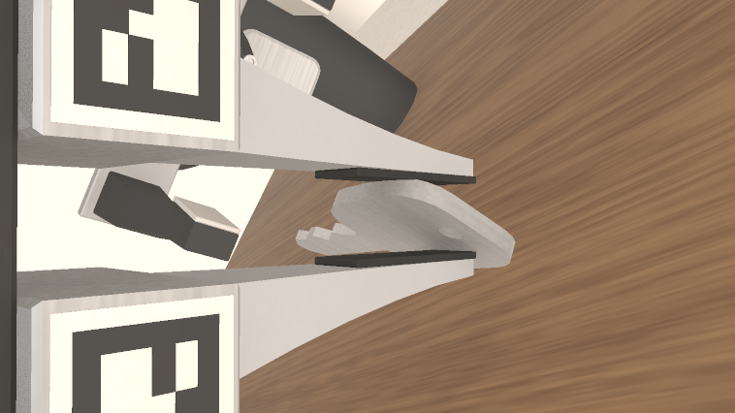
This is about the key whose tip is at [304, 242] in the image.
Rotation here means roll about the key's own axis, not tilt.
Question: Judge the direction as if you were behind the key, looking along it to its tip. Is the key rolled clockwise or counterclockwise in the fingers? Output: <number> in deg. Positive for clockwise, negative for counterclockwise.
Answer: 27
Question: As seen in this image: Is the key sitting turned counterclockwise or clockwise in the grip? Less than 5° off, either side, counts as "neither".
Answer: Clockwise
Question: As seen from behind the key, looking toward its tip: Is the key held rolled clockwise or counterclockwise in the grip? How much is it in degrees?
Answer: 27° clockwise
